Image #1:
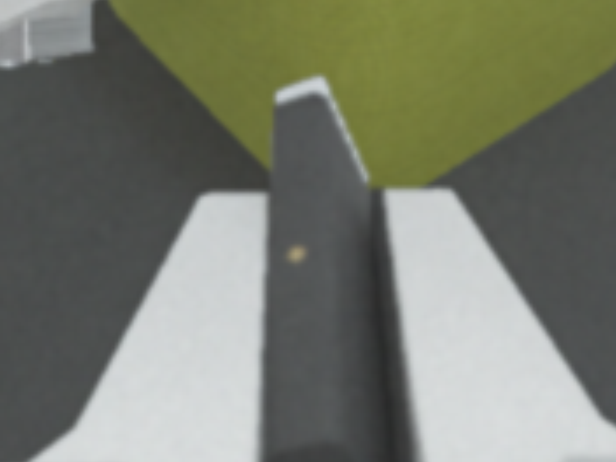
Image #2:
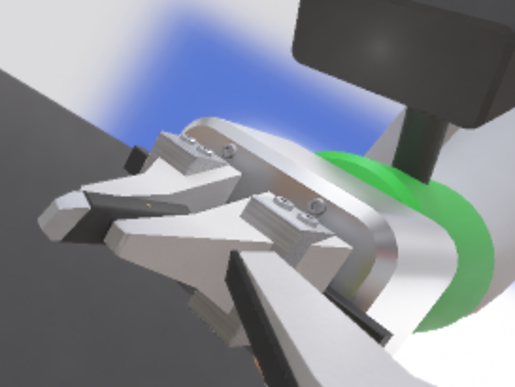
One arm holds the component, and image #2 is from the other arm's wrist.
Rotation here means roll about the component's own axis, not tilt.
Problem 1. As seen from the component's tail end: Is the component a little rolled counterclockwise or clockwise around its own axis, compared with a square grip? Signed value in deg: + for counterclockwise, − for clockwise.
19
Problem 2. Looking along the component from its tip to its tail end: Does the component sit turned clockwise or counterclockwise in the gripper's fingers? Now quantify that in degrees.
19° clockwise
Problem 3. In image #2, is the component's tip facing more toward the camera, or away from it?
toward
